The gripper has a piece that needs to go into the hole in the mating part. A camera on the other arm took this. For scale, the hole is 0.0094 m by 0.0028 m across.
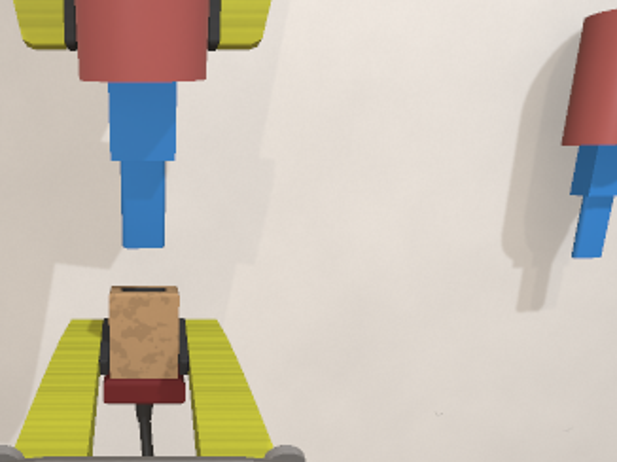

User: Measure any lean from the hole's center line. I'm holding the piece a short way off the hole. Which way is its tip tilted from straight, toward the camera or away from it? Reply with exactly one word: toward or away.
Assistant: away
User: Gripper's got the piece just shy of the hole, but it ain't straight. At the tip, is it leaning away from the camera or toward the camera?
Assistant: Away
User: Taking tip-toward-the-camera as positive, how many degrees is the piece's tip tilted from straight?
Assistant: -9 degrees
